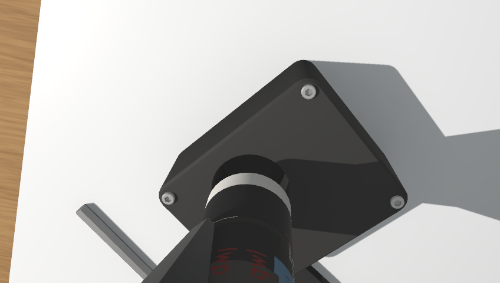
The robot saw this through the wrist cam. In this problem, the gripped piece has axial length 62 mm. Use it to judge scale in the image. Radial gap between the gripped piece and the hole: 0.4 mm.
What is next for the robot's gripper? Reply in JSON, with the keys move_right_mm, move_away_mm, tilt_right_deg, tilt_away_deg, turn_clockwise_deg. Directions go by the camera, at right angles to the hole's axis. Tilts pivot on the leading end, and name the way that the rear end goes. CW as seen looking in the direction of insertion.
{"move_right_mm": -0.2, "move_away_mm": 0.3, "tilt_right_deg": 0, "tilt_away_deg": 0, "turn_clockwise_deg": 0}

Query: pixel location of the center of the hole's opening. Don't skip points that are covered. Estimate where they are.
[250, 190]

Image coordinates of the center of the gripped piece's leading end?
[248, 210]

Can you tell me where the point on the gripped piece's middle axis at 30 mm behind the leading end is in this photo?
[242, 258]

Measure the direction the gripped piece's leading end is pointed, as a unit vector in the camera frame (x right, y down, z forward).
[0.06, -0.38, 0.92]

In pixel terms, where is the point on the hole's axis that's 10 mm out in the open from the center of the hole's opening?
[249, 202]

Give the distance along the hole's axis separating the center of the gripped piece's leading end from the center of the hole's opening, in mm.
16 mm

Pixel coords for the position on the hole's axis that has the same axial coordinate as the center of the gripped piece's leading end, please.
[248, 210]

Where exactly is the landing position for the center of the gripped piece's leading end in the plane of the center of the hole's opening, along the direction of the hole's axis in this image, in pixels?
[251, 190]
